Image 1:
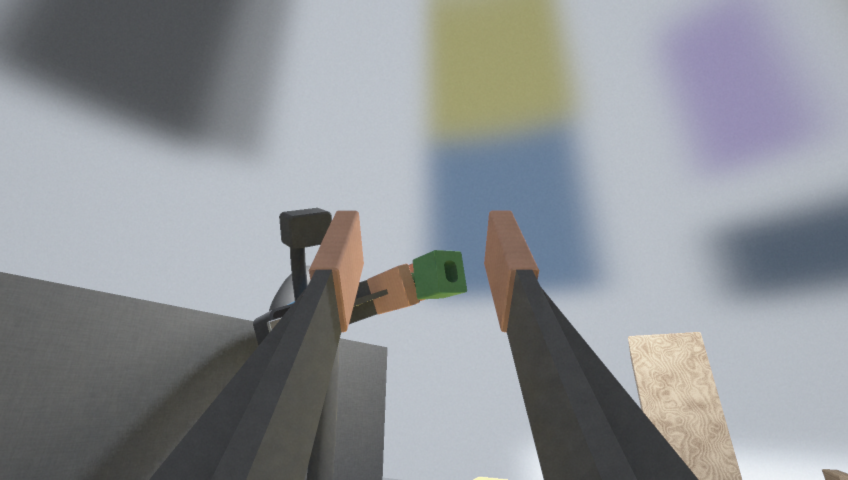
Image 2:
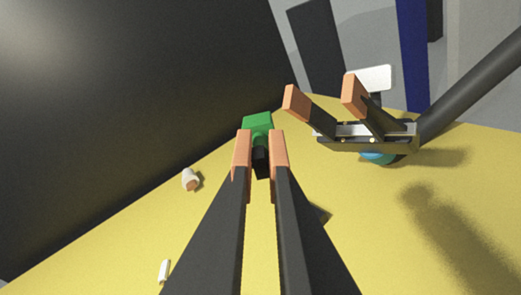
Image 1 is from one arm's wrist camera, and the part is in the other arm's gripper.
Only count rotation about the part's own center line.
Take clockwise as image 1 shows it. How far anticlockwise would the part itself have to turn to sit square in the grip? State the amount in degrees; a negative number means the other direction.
14

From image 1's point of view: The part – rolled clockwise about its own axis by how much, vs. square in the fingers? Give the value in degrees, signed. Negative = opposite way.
14

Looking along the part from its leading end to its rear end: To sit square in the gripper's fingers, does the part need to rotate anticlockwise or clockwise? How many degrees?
Anticlockwise, 14°

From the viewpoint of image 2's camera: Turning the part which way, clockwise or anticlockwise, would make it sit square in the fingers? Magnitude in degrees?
Clockwise, 14°
